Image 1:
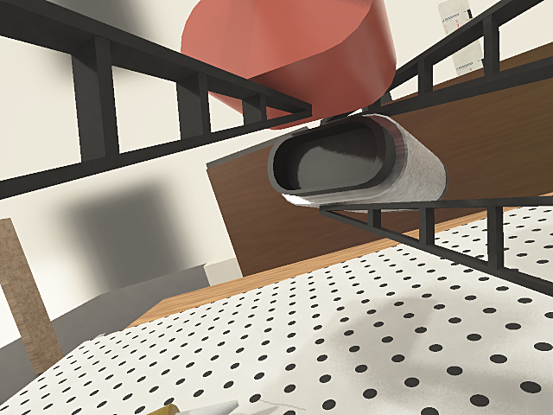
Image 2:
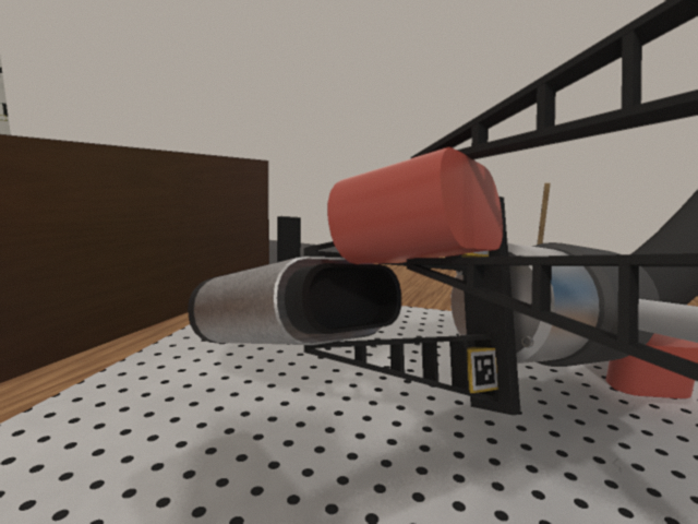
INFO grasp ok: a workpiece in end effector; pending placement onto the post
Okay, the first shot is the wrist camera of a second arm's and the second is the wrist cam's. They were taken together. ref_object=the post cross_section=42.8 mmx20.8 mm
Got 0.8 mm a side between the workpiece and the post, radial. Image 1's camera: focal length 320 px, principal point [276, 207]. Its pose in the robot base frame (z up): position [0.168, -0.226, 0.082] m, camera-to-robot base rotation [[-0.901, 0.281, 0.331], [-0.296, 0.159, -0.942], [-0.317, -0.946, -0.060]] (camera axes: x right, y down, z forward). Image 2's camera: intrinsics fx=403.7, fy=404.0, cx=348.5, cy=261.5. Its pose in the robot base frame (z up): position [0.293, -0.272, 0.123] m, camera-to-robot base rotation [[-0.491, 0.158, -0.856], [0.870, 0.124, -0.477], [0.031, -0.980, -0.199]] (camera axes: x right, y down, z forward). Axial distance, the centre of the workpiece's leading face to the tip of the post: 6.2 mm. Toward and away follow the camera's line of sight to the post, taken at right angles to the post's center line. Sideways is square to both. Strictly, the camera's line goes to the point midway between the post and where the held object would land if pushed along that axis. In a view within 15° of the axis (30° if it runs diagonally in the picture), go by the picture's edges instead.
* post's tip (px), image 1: [319, 158]
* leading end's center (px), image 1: [315, 81]
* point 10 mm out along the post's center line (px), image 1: [302, 151]
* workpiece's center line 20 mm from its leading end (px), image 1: [288, 47]
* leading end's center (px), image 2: [373, 224]
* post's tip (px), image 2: [357, 296]
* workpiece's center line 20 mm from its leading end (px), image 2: [432, 212]
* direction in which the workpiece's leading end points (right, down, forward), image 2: [-0.80, 0.12, 0.58]
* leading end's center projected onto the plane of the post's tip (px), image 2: [360, 228]
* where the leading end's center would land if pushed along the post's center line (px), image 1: [325, 88]
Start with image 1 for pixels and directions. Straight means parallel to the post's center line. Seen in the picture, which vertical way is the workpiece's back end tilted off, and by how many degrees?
Up, 6°
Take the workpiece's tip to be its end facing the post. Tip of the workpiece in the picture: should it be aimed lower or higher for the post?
higher
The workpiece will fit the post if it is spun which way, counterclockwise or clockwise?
clockwise
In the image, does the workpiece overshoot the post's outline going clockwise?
No.
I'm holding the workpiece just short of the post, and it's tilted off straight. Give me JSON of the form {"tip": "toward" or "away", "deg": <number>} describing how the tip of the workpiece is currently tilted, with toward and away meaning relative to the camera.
{"tip": "away", "deg": 9}
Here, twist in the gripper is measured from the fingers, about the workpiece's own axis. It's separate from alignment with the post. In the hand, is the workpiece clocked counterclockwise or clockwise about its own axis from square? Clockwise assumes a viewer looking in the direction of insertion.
counterclockwise
